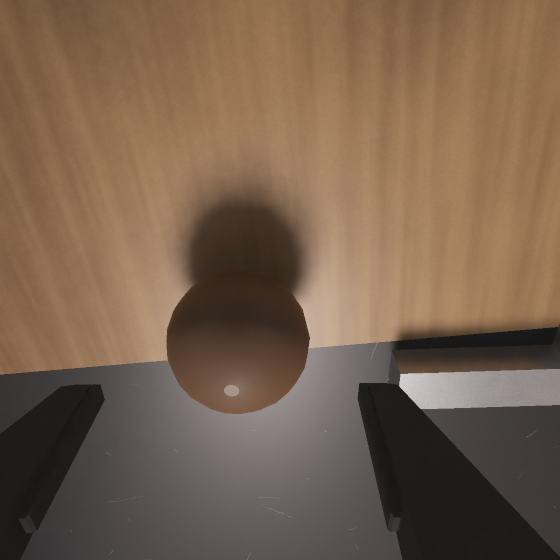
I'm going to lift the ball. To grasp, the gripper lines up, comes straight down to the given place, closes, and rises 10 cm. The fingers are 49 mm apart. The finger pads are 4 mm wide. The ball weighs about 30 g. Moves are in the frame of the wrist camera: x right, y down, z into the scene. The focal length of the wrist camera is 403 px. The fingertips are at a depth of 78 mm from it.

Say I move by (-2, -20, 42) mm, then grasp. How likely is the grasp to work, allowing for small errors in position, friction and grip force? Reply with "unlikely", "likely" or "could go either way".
unlikely

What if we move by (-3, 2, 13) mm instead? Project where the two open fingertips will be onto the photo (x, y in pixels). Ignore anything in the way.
(115, 384) and (332, 383)

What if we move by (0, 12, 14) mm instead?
(130, 427) and (346, 426)

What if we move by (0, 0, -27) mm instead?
(9, 450) and (399, 448)
